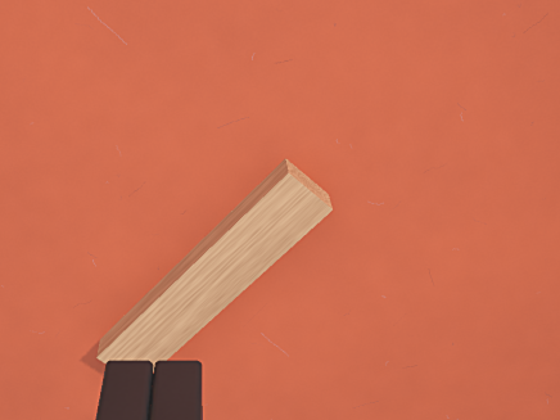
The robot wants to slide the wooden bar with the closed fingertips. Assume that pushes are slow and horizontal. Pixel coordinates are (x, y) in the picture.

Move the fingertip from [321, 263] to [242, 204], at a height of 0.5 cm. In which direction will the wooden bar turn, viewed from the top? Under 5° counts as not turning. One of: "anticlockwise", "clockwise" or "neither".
anticlockwise
